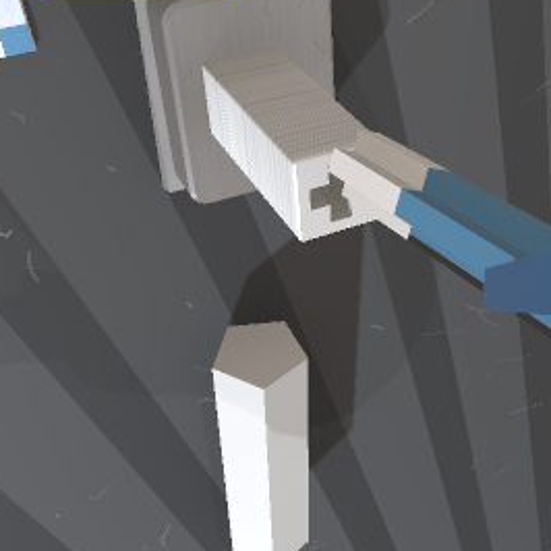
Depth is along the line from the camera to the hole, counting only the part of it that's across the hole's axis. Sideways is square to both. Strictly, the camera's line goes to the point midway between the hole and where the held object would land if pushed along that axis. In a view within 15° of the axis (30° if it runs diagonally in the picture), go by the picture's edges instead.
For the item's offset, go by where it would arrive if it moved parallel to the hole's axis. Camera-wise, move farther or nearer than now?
Farther

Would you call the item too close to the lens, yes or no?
Yes

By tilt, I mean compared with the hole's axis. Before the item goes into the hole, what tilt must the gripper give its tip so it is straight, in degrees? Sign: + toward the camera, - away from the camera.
+5°

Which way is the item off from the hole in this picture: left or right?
right

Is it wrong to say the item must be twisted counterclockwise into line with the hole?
No

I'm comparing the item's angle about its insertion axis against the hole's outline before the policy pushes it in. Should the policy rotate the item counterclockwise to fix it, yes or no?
Yes.

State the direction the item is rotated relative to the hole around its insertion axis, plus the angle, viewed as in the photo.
clockwise, 23°

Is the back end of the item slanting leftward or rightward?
It slants rightward.
